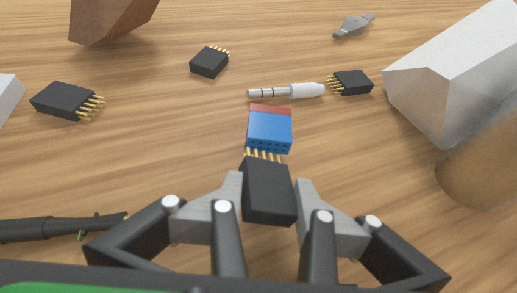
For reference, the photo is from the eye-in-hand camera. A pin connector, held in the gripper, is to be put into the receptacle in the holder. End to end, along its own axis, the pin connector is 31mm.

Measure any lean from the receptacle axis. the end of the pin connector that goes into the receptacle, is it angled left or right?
left
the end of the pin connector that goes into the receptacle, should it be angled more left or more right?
right
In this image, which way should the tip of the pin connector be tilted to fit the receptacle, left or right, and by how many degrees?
Right, 9 degrees
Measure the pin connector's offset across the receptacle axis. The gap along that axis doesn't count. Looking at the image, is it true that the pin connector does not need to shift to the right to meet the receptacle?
No
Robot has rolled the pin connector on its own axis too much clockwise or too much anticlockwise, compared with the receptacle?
clockwise
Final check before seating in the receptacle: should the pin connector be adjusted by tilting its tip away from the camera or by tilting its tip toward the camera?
It should be adjusted by tilting its tip 7° toward the camera.
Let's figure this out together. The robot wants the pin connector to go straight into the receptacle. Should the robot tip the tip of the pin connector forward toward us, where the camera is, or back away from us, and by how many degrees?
Forward toward us, 7 degrees.
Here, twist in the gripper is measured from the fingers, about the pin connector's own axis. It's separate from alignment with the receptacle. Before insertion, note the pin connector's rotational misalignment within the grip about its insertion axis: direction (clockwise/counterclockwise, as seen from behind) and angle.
Clockwise, 17°
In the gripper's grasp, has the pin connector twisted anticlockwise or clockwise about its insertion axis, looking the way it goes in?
Clockwise
